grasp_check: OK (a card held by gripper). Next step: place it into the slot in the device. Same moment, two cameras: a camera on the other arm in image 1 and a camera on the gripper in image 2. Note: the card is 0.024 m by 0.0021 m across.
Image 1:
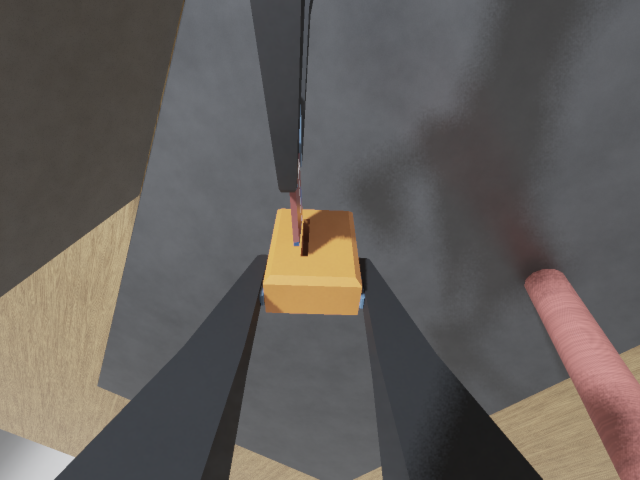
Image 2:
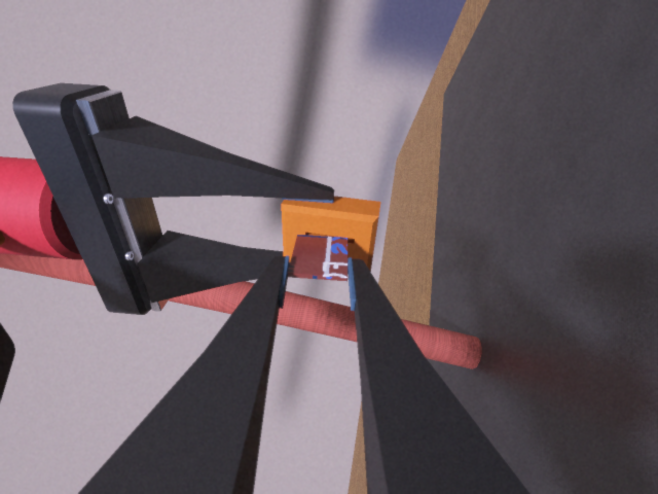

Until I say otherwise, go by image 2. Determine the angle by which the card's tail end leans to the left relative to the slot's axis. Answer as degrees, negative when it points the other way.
-7
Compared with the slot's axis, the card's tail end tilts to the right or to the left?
right
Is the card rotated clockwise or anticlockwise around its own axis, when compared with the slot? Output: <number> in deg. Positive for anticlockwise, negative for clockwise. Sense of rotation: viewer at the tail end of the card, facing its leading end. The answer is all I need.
0
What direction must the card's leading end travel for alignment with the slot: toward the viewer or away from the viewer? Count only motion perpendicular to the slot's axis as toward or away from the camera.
away
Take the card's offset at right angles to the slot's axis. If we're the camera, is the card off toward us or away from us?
toward us
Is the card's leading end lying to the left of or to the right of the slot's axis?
left
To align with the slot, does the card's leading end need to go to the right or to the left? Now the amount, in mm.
right, 3.3 mm
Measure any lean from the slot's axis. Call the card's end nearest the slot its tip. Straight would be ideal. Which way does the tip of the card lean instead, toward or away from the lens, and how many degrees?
Away from the lens, 5°
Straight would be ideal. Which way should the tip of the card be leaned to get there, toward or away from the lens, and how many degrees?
Toward the lens, 5°
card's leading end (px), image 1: (298, 230)
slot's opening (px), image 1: (305, 236)
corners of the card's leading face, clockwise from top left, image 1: (297, 216), (302, 216), (299, 246), (293, 246)
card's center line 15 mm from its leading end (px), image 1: (296, 195)
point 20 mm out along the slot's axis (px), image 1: (306, 194)
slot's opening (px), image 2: (329, 237)
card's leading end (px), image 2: (322, 237)
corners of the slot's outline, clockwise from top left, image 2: (305, 231), (354, 238), (354, 243), (305, 236)
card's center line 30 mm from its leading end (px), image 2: (317, 274)
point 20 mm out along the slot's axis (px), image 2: (321, 261)
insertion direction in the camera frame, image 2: [0.19, -0.55, 0.81]
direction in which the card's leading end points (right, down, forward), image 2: [0.05, -0.52, 0.85]
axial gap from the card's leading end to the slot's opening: 5.0 mm
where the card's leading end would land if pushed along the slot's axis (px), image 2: (324, 232)
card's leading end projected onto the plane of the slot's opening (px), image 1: (298, 240)
